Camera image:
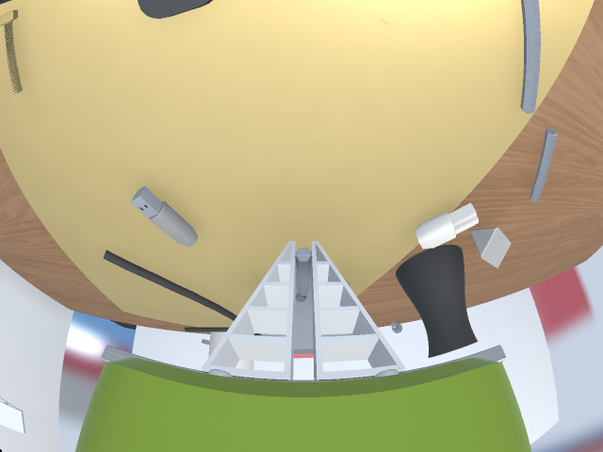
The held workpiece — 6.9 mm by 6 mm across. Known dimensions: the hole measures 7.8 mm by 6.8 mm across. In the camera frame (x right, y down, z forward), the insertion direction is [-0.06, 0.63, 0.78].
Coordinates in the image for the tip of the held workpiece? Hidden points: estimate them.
(303, 290)
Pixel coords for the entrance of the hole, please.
(300, 297)
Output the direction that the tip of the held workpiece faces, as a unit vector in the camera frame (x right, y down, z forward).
[0.00, 0.53, 0.85]
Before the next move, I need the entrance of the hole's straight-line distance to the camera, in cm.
15.6 cm
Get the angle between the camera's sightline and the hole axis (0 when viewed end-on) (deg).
21°
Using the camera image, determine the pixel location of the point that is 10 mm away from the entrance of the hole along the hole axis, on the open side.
(301, 291)
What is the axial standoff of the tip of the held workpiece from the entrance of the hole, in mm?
10.6 mm
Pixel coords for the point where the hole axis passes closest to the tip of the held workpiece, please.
(301, 290)
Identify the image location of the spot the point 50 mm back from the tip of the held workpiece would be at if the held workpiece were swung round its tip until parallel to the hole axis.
(310, 246)
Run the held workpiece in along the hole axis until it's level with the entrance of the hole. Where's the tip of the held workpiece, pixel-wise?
(302, 297)
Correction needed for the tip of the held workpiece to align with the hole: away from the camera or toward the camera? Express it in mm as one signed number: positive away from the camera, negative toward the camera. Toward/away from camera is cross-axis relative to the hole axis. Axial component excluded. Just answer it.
-0.2
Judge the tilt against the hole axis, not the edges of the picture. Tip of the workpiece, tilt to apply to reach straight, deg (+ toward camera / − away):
8°
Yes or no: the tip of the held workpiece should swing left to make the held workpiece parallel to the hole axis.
Yes
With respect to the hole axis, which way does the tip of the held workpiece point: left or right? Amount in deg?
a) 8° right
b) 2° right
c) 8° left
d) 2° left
b
